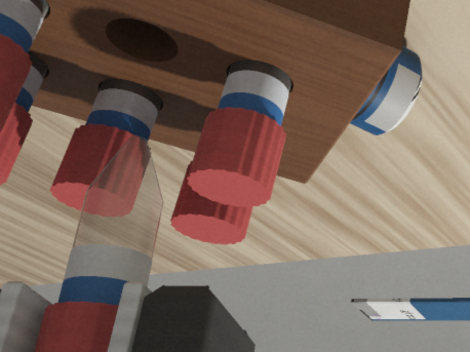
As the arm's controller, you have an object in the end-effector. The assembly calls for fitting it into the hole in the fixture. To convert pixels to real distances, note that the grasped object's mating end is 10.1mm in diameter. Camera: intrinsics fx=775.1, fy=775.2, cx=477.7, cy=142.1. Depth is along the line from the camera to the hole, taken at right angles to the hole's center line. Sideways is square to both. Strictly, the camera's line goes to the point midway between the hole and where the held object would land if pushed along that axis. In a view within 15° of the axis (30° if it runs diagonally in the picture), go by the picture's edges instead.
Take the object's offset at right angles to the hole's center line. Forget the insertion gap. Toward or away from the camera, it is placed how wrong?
Too much toward the camera

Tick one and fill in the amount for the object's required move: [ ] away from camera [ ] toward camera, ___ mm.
Away from camera, 3.0 mm

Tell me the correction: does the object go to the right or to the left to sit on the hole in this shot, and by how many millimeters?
To the left, 4.4 millimeters

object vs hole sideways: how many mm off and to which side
4.4 mm, right

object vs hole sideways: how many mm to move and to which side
4.4 mm, left

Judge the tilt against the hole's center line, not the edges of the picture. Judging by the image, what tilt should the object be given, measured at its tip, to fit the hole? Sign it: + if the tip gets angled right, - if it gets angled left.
6.1°
